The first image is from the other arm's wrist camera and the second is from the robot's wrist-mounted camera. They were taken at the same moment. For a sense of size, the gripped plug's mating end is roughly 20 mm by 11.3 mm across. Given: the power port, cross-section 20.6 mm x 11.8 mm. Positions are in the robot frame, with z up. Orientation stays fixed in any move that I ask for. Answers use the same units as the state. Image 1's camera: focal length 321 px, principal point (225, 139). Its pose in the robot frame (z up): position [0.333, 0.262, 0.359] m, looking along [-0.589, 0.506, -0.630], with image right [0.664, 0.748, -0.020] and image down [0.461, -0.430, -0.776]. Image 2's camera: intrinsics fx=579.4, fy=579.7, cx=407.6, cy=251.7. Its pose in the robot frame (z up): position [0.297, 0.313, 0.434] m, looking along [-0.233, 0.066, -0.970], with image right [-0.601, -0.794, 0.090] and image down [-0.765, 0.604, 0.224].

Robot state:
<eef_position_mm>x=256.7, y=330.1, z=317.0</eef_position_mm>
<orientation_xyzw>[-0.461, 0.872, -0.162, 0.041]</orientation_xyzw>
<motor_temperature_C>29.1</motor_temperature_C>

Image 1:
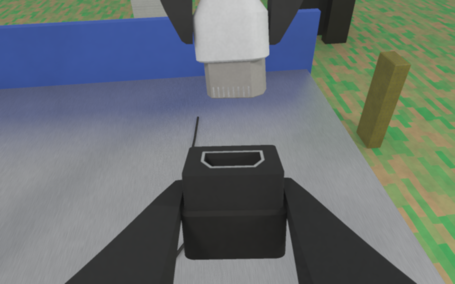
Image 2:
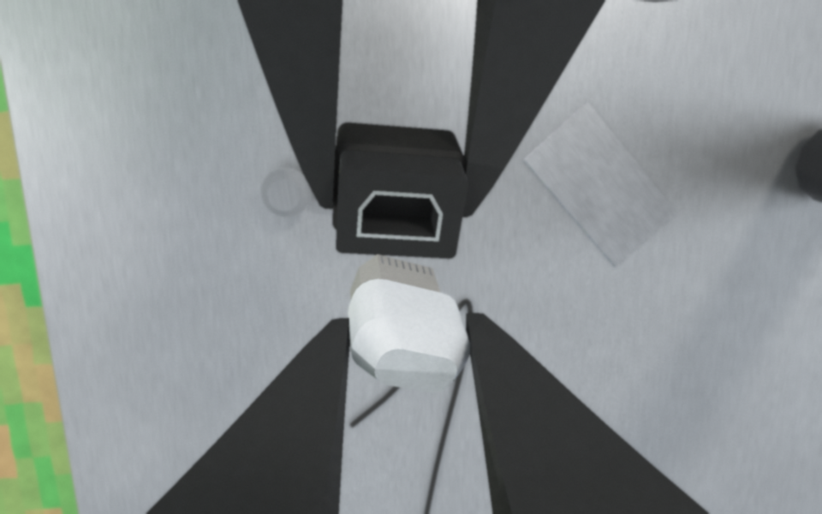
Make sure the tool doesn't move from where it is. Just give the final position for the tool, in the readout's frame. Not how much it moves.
x=256.7, y=330.1, z=317.0

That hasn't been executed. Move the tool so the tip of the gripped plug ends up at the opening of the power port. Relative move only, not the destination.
x=8.3, y=-9.3, z=-19.5
